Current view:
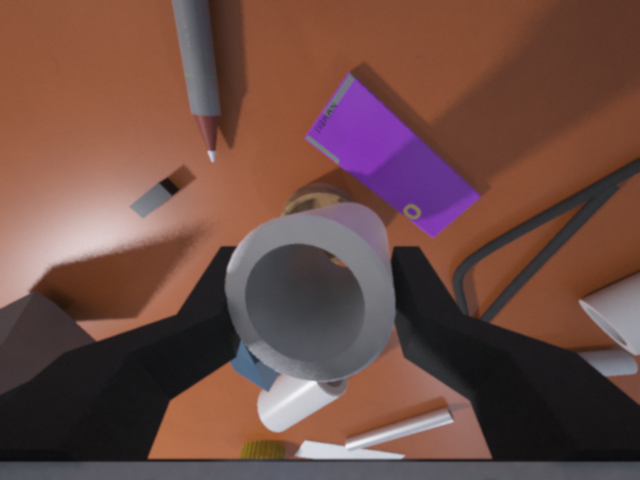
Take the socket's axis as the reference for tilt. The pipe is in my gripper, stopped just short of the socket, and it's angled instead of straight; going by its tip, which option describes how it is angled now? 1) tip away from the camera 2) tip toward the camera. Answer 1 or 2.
1
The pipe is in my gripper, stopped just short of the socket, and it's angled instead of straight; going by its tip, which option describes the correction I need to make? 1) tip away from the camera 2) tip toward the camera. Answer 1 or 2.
2
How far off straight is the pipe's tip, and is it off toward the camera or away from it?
23°, away from the camera
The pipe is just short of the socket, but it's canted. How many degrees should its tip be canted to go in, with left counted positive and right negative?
+11°
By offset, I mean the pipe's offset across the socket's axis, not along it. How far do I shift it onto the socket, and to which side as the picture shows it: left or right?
14 mm to the left
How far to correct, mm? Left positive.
14 mm
